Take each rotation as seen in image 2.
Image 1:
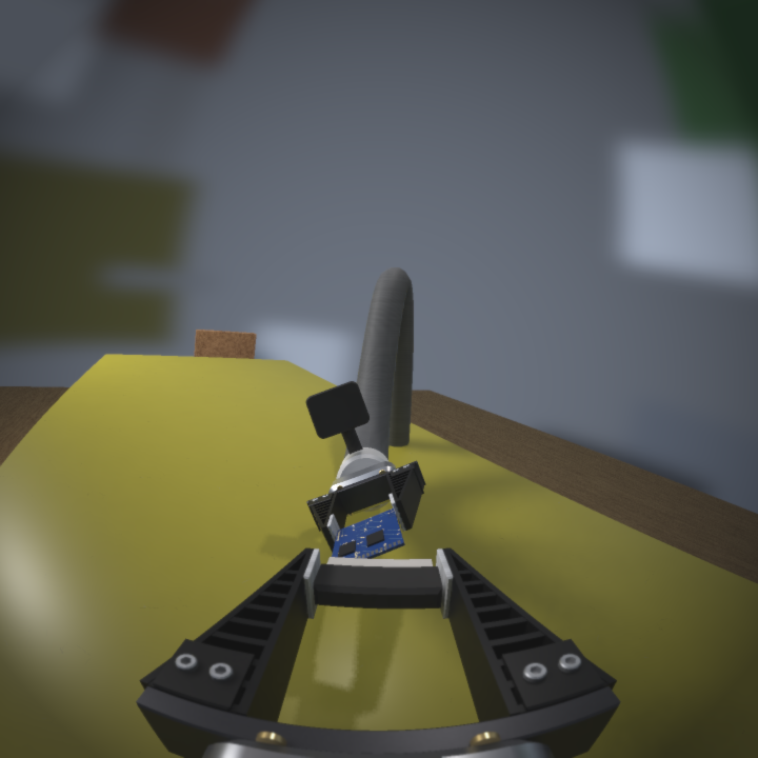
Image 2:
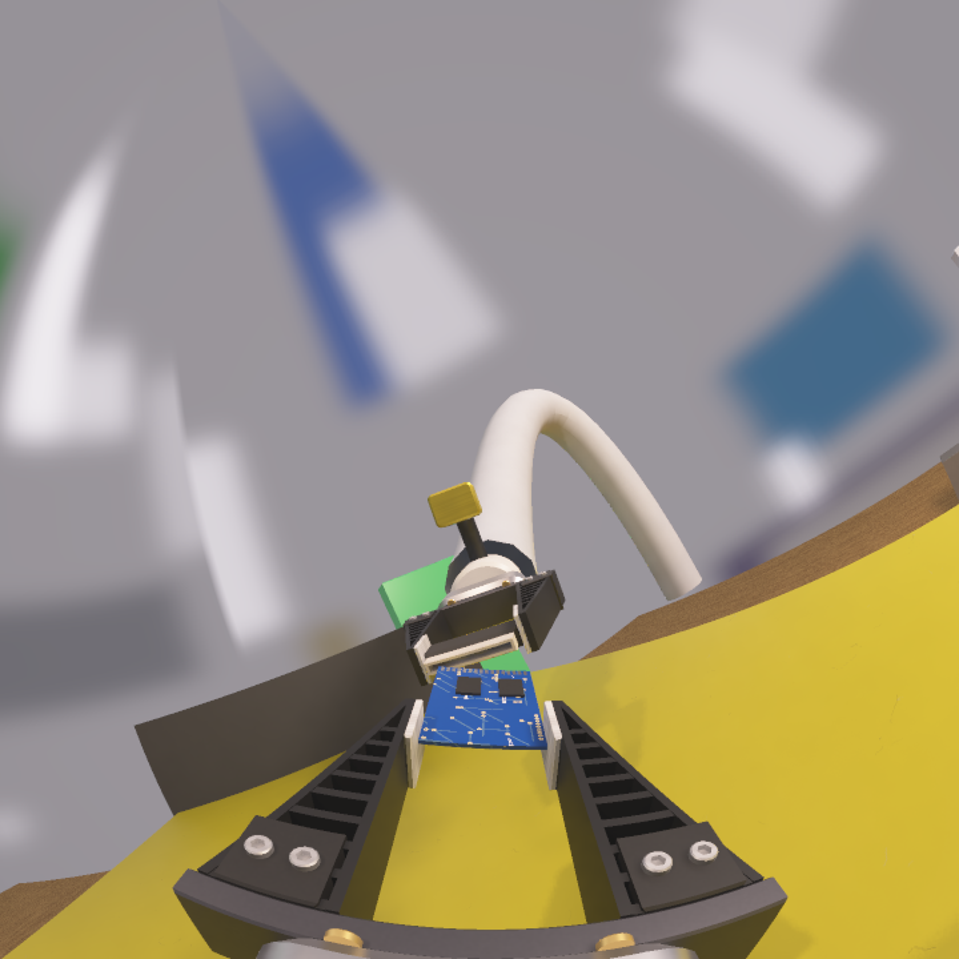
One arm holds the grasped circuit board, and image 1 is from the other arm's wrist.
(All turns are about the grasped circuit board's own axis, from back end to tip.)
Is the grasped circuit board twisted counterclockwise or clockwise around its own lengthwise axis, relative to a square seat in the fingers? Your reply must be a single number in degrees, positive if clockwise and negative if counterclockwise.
3

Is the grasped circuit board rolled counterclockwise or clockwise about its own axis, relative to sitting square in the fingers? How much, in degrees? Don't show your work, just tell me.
clockwise, 3°
